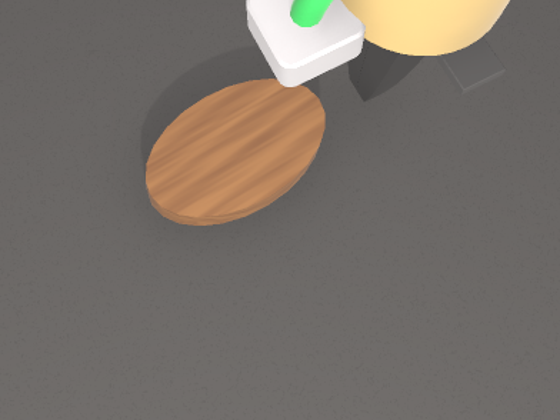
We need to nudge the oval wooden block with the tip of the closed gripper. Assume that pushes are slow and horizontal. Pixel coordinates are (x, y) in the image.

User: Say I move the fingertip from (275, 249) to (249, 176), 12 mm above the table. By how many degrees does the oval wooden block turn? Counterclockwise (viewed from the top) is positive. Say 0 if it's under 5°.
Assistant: 0
